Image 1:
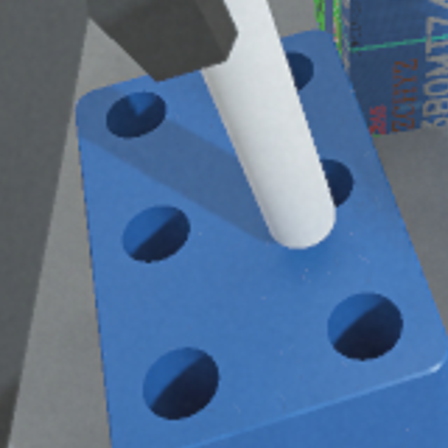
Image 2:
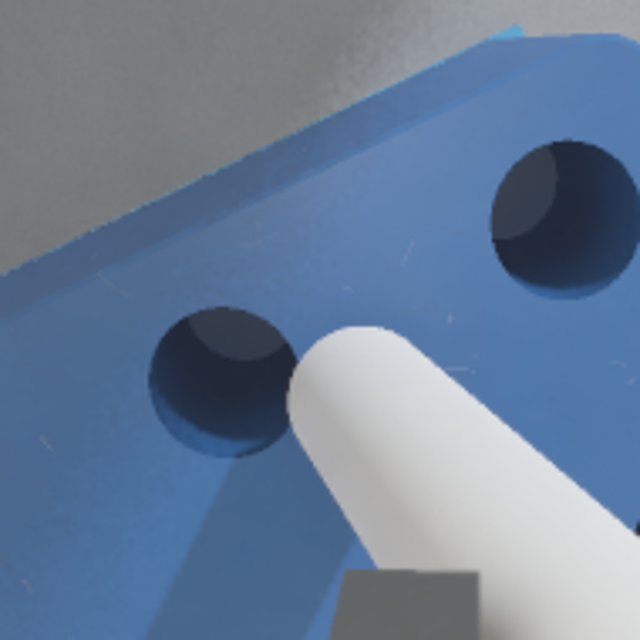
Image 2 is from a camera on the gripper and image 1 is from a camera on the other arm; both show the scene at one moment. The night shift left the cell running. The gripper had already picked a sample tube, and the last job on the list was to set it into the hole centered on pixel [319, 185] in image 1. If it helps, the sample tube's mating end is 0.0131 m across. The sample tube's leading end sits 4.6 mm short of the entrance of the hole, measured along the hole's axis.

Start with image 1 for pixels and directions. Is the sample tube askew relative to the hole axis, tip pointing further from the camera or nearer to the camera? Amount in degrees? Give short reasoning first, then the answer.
Tip at (302,219)
50 mm back along its center line: (243,64)
If it were straight, that would be at (255,30)
The difference has a component of 27.7 px nearer to the camera
At about 4.26 px/mm, that's 27.7 / 4.26 = 6.5 mm
Its back end leans asin(6.5 / 50) = 7° that way, so its tip points further from the camera
=> Further, 7 deg
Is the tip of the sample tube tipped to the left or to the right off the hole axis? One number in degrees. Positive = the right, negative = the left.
3
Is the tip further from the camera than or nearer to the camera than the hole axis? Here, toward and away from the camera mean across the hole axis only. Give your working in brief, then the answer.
Tip at (302,219), hole at (319,185)
Gap along the axis ≈ 4.6 mm
Pushed straight in, it lands at (306,234)
Its miss has a component of 43.9 px nearer to the camera
Scale that way ≈ 4.03 px/mm
Offset = 43.9 / 4.03 = 10.9 mm
=> Nearer
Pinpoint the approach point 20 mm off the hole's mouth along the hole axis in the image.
(304,118)
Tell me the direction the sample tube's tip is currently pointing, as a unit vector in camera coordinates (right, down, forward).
[0.16, 0.65, 0.75]
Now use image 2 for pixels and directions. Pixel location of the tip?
(360,399)
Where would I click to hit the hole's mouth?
(225,384)
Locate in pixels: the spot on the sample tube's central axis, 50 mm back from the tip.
(513,577)
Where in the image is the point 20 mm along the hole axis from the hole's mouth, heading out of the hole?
(215,435)
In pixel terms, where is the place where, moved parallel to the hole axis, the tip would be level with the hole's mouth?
(358,388)
